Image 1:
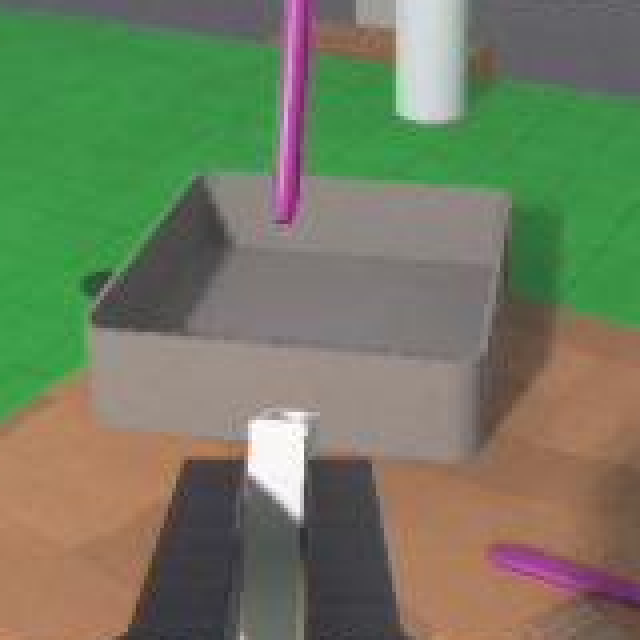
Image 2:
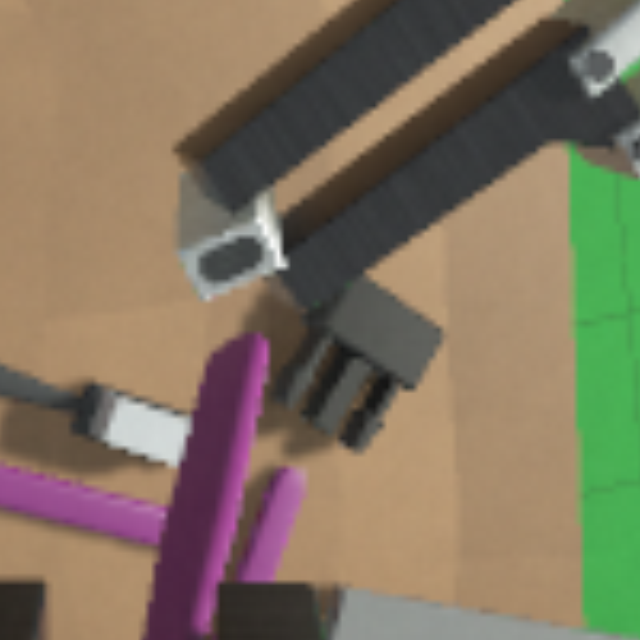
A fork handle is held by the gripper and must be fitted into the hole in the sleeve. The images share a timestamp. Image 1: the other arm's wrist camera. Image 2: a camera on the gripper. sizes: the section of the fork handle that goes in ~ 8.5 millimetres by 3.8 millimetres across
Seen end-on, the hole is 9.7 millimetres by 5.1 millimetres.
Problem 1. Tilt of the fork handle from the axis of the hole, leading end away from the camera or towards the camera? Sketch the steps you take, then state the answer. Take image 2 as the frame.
If it were straight, the fork handle would be seen about 21° from end-on
It's seen about 24° from end-on
Its tail end leans 24 - 21 = 3° away from the camera, so its leading end points towards the camera
Answer: Towards
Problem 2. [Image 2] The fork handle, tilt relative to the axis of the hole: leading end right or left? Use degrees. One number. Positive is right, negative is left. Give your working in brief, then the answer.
Leading end at (240, 344)
50 mm back along its center line: (195, 540)
If it were straight, that would be at (252, 519)
The difference has a component of 57.6 px left
At about 9.88 px/mm, that's 57.6 / 9.88 = 5.8 mm
Its tail end leans asin(5.8 / 50) = 7° that way, so its leading end points right
Answer: +7
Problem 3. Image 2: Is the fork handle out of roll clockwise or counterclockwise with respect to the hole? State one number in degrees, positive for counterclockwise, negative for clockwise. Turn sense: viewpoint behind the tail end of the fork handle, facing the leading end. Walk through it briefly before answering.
Across its leading end, its midline runs from (223, 353) to (258, 335)
Matched to the hole, that would run from (222, 351) to (259, 337)
So it's rolled about 5° counterclockwise
Answer: +5
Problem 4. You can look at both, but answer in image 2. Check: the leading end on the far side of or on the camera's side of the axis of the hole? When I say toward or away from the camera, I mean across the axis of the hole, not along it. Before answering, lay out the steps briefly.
Image 2: leading end at (240, 344), hole at (230, 260)
Image 1: leading end at (283, 222), hole at (285, 415)
Let g be the gap along the axis, d the offset away from image 2's camera, and s the offset to the right in image 2
s ≈ 0.6 mm
In image 2 it looks 10.5 mm out along the axis: 0.31 g + 0.95 d = 10.5
In image 1 it looks 28.6 mm out along the axis: 0.99 g + 0.07 d - 0.12 s = 28.6
Solving: g = 28.8 mm, d = 1.6 mm
Answer: Far side
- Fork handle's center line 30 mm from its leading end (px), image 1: (296, 27)
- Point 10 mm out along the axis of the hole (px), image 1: (289, 348)
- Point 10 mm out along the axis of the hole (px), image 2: (232, 283)
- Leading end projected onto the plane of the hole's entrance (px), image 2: (235, 270)
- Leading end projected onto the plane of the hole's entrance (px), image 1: (274, 414)
